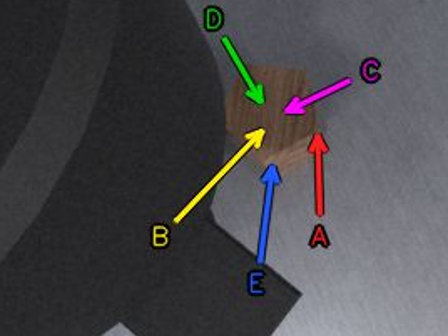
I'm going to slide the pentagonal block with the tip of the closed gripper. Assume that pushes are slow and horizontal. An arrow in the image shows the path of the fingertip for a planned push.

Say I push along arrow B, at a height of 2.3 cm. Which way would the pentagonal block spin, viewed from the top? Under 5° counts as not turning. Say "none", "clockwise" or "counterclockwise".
none
